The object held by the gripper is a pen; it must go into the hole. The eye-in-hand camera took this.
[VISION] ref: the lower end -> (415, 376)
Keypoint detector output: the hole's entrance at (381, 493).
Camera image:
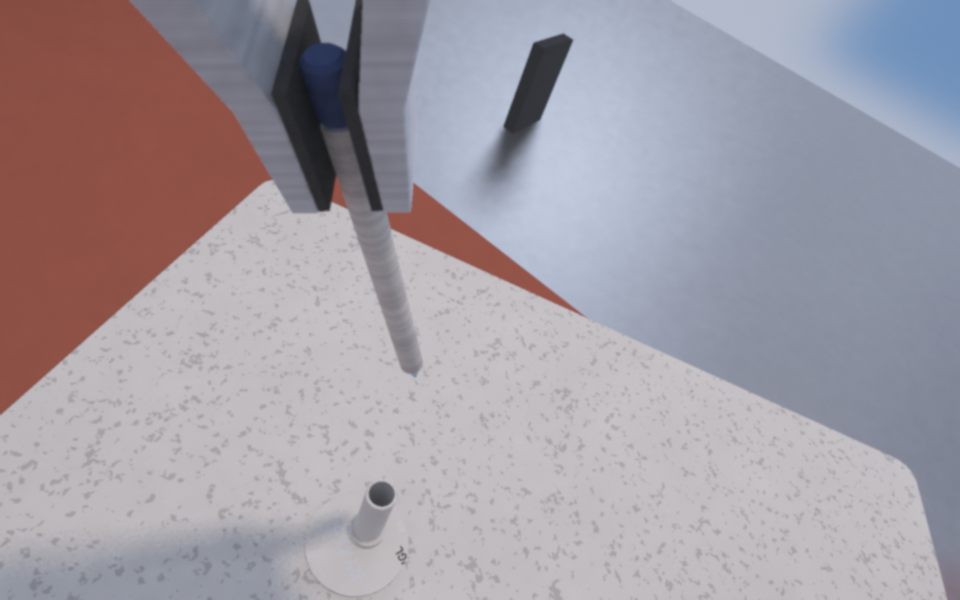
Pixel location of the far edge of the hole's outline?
(386, 482)
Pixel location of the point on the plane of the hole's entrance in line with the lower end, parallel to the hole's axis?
(377, 480)
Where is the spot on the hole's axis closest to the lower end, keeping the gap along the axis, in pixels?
(422, 392)
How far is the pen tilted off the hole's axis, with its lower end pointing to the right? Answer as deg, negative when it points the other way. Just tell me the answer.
+14
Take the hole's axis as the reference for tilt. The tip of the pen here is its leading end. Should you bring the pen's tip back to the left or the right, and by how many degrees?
The left, 14°
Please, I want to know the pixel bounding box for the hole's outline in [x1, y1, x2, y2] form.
[368, 481, 394, 506]
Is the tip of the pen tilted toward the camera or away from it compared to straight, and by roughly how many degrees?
Away from the camera, 16°
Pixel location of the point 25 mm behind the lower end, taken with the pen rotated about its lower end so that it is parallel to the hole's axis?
(431, 333)
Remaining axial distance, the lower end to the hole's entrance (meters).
0.0868 m
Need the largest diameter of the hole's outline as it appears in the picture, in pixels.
27
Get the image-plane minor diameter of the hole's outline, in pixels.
25
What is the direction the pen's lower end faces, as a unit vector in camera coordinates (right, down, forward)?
[0.02, 0.50, 0.87]
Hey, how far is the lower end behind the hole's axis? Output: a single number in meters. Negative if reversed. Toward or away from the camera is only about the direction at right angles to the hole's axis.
+0.0052
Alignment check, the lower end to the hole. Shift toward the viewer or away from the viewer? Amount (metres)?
0.0052 m toward
